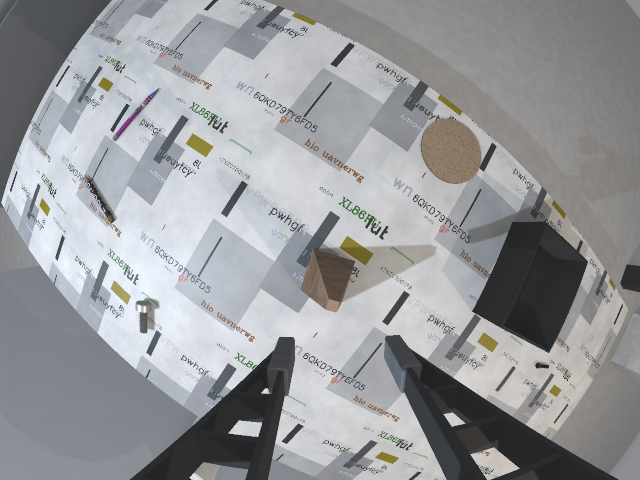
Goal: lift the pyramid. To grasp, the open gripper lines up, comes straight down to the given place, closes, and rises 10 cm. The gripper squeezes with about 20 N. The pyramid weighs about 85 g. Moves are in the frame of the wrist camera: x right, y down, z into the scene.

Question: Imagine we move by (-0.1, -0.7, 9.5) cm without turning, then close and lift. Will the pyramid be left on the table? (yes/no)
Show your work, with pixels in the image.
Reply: Open fingertips: (303, 297) and (358, 297)
Their height above the table: 10.4 cm
Way in: clear.
The fingers overlap it by 2.7 cm from their tips.
Width at the pads: 2.0 cm
Once gripped, the pads press on it about 10° from head-on.
Weight: about 85 g
Center of mass: (328, 281), 0.1 cm horizontally from the middle of where it's gripped
The pads can hold that.
Answer: no

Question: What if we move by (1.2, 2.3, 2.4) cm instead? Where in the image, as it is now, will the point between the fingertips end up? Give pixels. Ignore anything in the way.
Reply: (356, 367)

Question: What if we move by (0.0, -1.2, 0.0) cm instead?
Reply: (340, 326)

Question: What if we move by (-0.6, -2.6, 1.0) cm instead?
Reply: (328, 295)

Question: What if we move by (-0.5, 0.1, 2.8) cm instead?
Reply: (328, 333)

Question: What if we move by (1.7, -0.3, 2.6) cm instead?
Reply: (365, 326)

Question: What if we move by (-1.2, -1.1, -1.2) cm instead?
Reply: (316, 337)

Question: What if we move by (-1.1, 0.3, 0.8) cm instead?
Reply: (317, 347)

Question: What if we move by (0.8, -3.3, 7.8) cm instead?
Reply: (344, 268)
